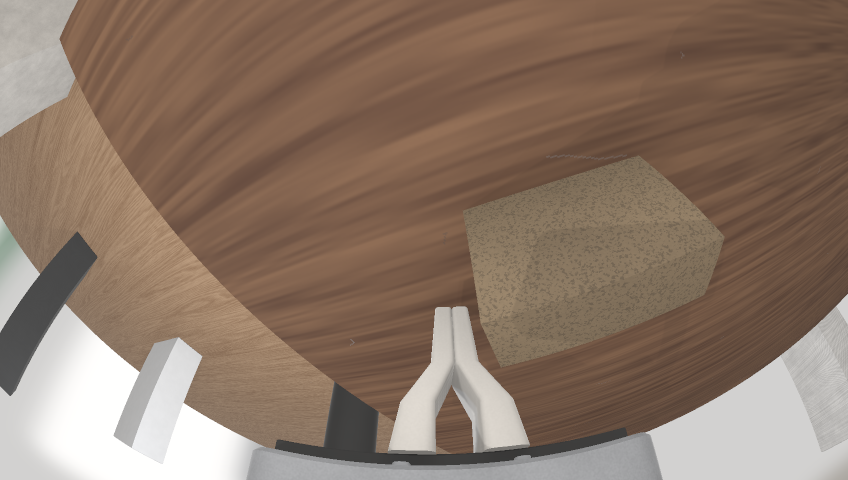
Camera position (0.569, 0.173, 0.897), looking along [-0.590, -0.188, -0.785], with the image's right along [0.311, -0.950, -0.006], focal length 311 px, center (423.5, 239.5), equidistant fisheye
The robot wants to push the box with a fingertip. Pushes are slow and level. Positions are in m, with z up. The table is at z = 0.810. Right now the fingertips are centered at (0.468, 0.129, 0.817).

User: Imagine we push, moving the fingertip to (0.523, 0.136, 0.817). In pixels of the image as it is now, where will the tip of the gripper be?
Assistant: (492, 220)

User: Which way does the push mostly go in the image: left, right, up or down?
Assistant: up

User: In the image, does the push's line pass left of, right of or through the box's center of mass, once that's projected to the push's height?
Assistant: Left of it

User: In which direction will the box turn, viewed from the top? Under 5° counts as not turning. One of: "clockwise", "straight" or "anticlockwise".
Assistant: clockwise

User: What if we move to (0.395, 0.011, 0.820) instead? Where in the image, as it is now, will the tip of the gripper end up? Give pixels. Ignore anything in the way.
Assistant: (559, 404)

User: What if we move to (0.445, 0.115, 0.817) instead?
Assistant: (460, 354)

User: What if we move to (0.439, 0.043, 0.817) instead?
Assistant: (562, 370)

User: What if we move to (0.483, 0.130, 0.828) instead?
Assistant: (465, 326)

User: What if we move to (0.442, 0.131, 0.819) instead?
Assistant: (427, 356)
